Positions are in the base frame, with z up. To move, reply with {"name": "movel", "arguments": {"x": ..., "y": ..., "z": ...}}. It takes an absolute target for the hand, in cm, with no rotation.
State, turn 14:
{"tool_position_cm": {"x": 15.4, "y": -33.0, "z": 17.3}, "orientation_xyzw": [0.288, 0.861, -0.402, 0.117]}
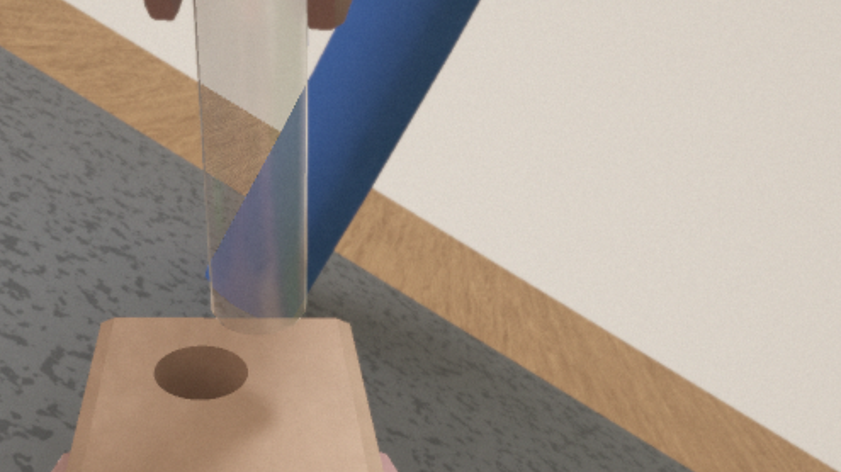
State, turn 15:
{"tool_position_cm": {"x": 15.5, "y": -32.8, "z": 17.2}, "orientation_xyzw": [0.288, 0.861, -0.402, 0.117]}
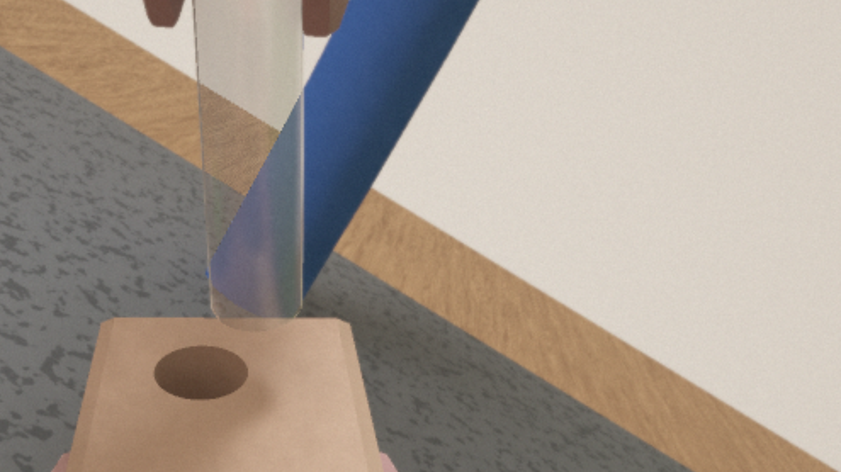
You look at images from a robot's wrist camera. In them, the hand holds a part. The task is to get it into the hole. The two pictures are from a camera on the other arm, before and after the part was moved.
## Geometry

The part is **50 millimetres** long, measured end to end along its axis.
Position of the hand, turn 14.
{"x": 15.4, "y": -33.0, "z": 17.3}

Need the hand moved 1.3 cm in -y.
{"name": "movel", "arguments": {"x": 15.5, "y": -34.1, "z": 17.2}}
